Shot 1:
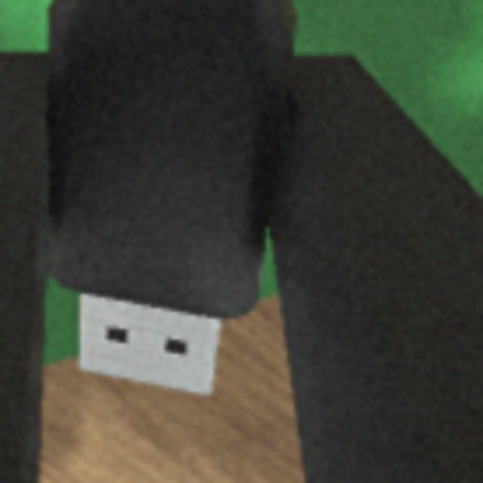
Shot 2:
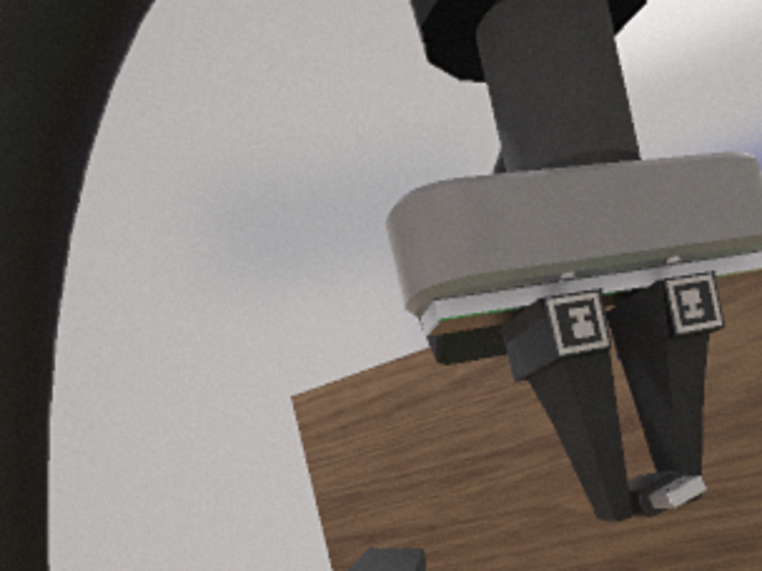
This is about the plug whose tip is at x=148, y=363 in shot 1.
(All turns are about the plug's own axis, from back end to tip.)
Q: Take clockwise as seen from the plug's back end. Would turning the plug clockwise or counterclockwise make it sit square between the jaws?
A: counterclockwise

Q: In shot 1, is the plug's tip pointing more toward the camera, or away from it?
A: away

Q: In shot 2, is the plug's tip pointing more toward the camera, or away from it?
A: toward

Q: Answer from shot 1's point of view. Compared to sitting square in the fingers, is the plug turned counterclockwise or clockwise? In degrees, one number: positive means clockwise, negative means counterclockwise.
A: +13
